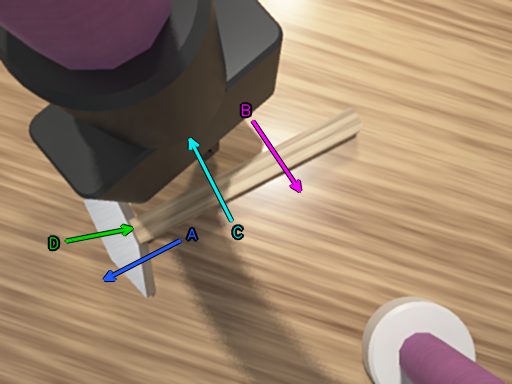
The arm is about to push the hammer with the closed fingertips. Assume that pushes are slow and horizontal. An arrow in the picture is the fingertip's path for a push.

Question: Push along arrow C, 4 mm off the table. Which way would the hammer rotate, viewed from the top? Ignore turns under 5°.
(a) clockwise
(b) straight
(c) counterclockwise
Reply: c

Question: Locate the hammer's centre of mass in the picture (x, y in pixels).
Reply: [139, 226]
